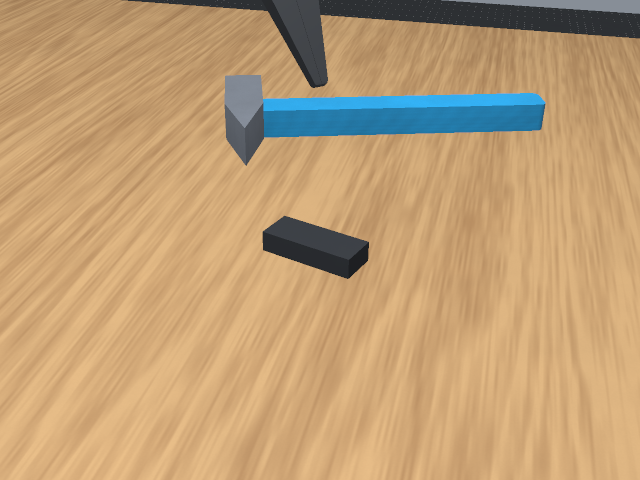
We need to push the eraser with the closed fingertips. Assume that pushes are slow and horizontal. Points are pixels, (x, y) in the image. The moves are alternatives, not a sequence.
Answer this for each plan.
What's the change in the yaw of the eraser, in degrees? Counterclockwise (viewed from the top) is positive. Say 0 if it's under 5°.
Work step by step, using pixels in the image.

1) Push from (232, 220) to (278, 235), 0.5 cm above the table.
Center of mass: (315, 246)
The line of the push goes through the center of mass.
That leaves almost no lever to turn it.
Answer: 0

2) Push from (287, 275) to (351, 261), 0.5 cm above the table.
Center of mass: (315, 246)
Looking along the push, its line passes 2.0 cm right of the center of mass.
Pushing on the right turns it counterclockwise.
Answer: 31

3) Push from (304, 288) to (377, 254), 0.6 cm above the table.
Center of mass: (315, 246)
Looking along the push, its line passes 2.9 cm right of the center of mass.
Pushing on the right turns it counterclockwise.
Answer: 39
